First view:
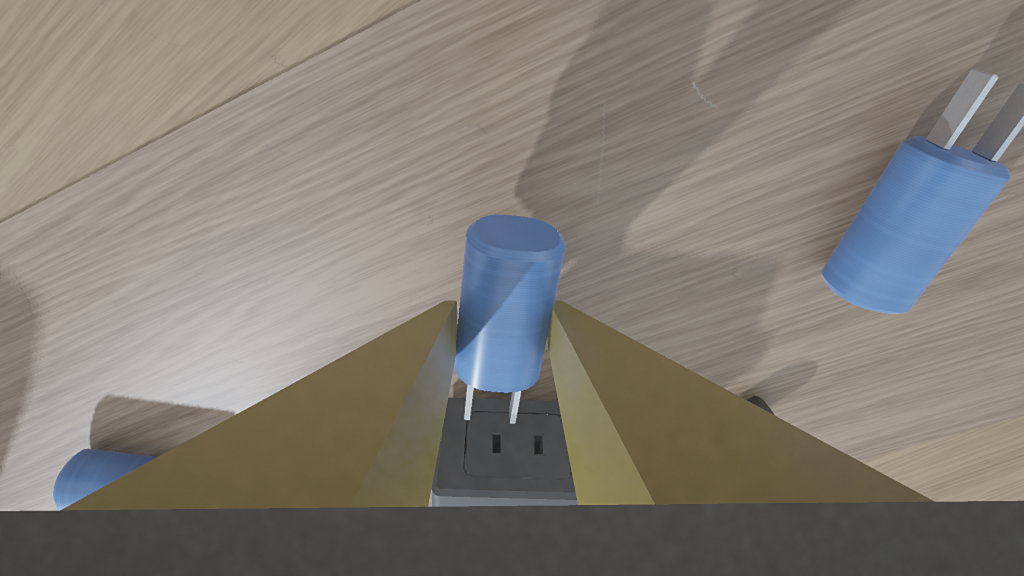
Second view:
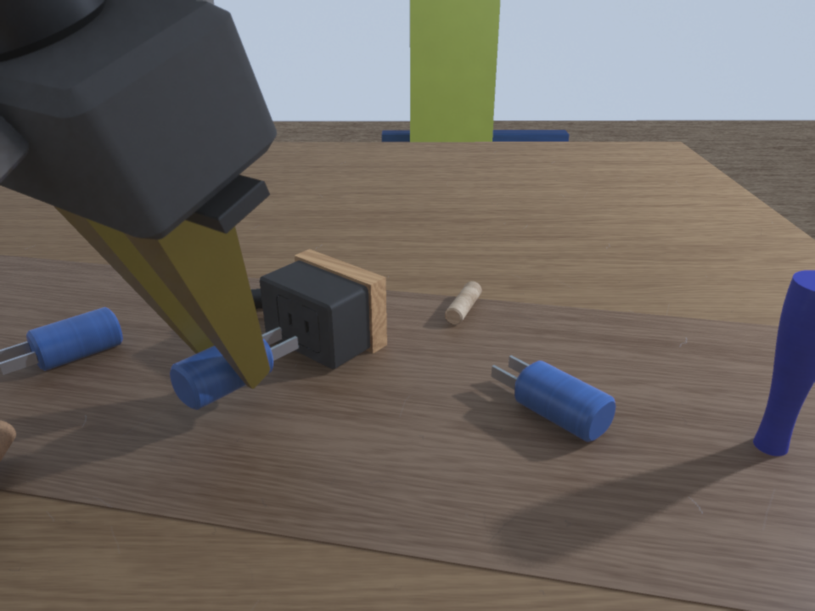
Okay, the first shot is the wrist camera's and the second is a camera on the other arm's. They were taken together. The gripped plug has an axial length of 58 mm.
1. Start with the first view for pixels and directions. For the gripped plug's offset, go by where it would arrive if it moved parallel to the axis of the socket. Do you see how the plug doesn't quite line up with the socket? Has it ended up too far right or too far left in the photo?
It's ended up too far left.
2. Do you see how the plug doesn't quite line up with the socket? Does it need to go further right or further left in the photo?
It needs to go further right.
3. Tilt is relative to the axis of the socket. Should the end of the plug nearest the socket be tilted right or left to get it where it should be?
right
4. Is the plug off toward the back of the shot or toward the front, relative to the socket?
Toward the front
